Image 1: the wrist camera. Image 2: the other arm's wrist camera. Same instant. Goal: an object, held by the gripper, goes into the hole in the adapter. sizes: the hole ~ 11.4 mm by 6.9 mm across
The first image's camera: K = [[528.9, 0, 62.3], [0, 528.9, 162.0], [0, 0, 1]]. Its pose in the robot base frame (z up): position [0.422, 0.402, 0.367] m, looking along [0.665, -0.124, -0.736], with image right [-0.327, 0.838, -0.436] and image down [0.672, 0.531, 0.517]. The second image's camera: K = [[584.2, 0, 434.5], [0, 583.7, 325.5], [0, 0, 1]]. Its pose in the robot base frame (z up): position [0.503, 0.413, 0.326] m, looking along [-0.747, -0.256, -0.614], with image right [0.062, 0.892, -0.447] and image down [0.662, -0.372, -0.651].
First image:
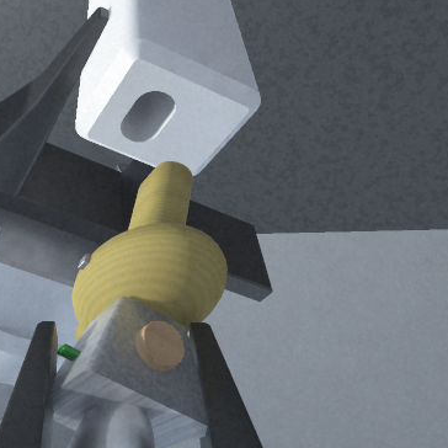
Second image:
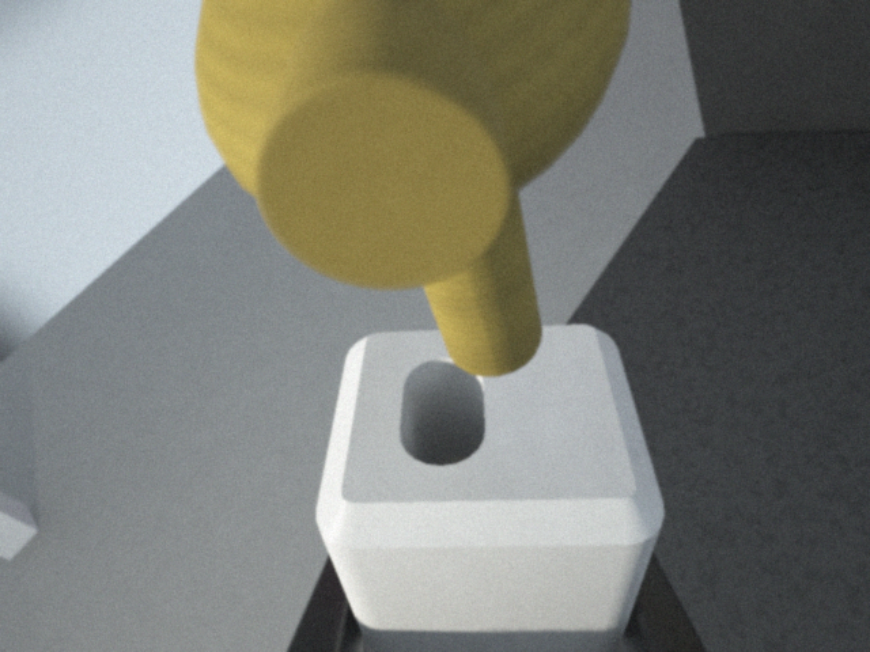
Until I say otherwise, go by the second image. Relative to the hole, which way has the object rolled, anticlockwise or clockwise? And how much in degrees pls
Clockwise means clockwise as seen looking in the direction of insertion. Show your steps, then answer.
Across its tip, its midline runs from (449, 322) to (535, 307)
Matched to the hole, that would run from (449, 322) to (536, 308)
So it's rolled about 1° anticlockwise
Answer: 1 degree anticlockwise
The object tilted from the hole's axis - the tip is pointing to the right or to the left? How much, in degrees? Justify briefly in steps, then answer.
Tip at (492, 315)
10 mm back along its center line: (460, 192)
If it were straight, that would be at (489, 177)
The difference has a component of 31.2 px to the left
At about 18.53 px/mm, that's 31.2 / 18.53 = 1.7 mm
Its back end leans asin(1.7 / 10) = 10° that way, so its tip points to the right
Answer: 10 degrees right
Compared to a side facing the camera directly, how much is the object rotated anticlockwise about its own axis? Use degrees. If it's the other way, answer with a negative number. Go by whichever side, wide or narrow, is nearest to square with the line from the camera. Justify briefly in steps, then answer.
Across its tip, its midline runs from (449, 322) to (535, 307)
Square to the camera, that would run from (450, 326) to (535, 304)
So it's rolled about 6° clockwise
Answer: -6
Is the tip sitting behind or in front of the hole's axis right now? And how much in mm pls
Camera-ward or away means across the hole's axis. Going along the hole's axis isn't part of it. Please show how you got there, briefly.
The second image: tip at (492, 315), hole at (442, 407)
The first image: tip at (165, 182), hole at (147, 117)
Let g be the gap along the axis, d the offset away from the second image's camera, and s the offset to the right in the second image
s ≈ 4.0 mm
In the second image it looks 5.6 mm out along the axis: 0.65 g + 0.76 d - 0.05 s = 5.6
In the first image it looks 10.3 mm out along the axis: 0.62 g - 0.68 d + 0.4 s = 10.3
Solving: g = 11.6 mm, d = -2.3 mm
Answer: 2.3 mm in front
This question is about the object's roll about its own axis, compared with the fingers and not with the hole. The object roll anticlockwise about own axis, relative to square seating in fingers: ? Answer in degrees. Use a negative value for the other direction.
-28
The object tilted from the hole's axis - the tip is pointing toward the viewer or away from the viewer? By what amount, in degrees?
6 degrees away
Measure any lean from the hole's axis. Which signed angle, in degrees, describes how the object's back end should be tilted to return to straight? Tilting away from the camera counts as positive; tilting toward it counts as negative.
+6°
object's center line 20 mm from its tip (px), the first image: (142, 290)
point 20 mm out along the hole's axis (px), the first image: (151, 205)
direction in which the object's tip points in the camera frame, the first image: [0.28, -0.68, 0.68]
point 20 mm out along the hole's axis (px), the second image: (419, 189)
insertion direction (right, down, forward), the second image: [0.08, 0.74, 0.66]
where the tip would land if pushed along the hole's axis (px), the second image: (494, 425)
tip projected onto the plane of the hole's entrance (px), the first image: (162, 135)
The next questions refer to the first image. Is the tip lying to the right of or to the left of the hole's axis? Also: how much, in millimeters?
2.3 mm right
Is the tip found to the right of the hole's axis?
yes
